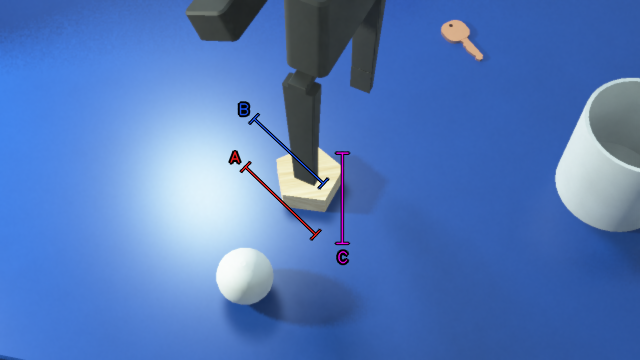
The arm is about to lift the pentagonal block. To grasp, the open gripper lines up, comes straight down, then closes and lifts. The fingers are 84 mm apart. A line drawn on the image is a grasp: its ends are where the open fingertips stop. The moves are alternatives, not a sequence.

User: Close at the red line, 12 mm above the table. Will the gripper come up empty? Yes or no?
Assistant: Yes

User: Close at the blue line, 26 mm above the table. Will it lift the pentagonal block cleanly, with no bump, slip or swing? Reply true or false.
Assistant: false
